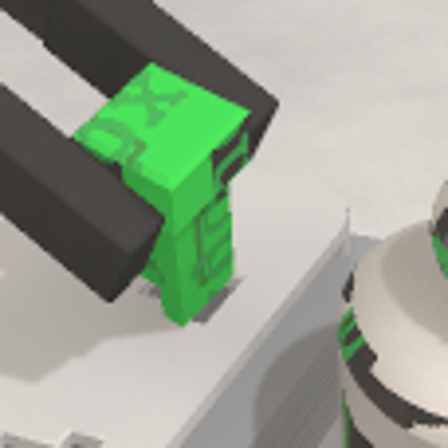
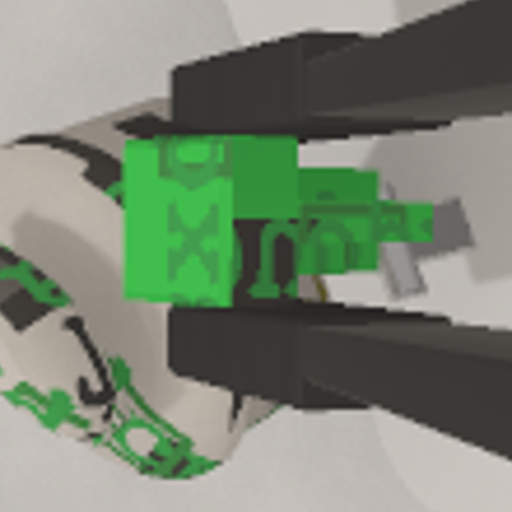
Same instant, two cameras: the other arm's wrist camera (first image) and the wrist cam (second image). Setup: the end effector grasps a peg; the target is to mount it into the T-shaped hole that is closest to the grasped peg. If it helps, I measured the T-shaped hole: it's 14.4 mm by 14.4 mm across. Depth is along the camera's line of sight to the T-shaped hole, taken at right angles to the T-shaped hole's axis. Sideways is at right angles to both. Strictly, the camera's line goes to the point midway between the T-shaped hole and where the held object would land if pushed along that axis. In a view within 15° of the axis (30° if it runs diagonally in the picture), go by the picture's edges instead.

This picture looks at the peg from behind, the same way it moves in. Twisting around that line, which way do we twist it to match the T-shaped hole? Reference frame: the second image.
Counterclockwise.
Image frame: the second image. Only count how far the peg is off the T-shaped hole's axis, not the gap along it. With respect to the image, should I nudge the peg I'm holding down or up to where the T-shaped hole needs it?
down
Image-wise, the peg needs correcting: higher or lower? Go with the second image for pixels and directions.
Lower
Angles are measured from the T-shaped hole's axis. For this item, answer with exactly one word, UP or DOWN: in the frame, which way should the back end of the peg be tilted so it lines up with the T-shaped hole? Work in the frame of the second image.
DOWN
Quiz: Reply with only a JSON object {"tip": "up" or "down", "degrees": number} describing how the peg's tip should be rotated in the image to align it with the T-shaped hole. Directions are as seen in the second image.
{"tip": "up", "degrees": 19}
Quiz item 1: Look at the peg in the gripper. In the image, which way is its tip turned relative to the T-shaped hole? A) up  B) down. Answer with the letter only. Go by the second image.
B
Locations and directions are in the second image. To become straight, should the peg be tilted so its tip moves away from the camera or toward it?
It should be tilted so its tip moves away from the camera.
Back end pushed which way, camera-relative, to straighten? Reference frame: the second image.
Toward the camera.
